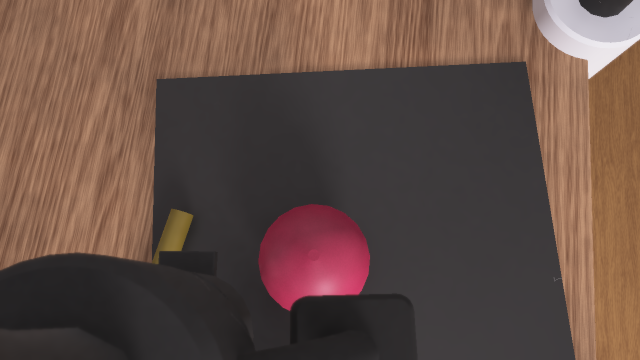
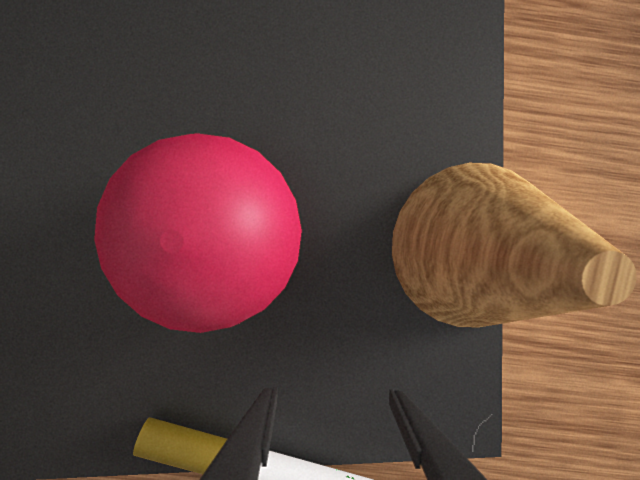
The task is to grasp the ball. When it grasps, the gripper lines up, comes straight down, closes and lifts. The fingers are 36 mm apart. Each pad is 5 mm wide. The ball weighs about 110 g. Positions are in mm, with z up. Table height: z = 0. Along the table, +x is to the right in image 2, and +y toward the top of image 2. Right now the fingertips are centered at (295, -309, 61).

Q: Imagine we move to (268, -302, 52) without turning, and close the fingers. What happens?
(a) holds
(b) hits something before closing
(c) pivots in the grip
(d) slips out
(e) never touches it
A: e

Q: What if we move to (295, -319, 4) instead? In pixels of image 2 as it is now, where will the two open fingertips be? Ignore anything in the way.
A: (286, 358) and (364, 359)

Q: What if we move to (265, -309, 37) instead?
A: (200, 366) and (296, 368)

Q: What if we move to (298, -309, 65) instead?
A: (283, 400) and (398, 402)

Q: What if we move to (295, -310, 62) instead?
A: (277, 397) and (389, 399)

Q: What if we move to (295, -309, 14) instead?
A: (285, 344) and (367, 346)

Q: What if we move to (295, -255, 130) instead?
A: (233, 248) and (493, 256)
